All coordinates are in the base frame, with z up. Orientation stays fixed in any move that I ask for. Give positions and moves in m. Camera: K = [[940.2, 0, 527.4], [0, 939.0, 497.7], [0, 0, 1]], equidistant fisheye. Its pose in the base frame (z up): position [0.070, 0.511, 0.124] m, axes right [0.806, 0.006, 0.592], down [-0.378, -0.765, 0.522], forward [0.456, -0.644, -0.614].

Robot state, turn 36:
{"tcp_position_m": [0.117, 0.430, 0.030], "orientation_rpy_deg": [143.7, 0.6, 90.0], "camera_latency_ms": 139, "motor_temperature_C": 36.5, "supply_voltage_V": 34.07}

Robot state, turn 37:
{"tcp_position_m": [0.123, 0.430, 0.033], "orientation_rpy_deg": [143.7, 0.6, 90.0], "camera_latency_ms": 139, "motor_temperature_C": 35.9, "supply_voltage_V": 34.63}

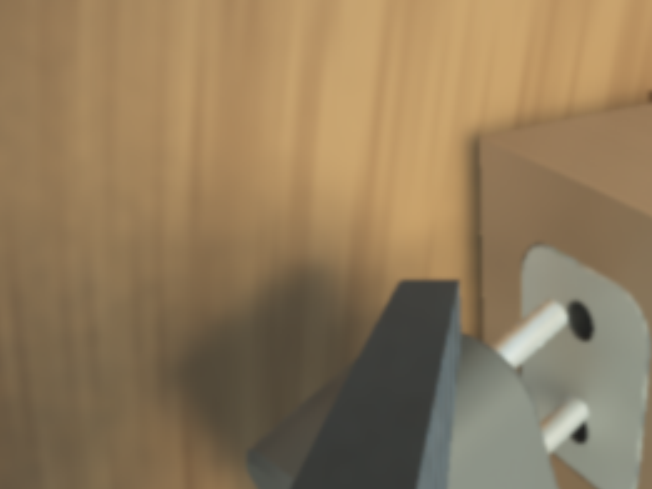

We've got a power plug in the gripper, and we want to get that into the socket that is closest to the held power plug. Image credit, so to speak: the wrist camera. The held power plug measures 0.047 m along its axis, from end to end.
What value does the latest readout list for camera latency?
139 ms

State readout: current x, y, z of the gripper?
[0.123, 0.430, 0.033]

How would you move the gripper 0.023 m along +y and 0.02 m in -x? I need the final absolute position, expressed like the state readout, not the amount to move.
[0.103, 0.453, 0.033]

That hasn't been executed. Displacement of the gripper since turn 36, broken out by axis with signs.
[0.006, 0.000, 0.003]

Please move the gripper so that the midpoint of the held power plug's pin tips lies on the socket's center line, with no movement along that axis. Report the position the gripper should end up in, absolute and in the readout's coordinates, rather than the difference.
[0.123, 0.425, 0.031]
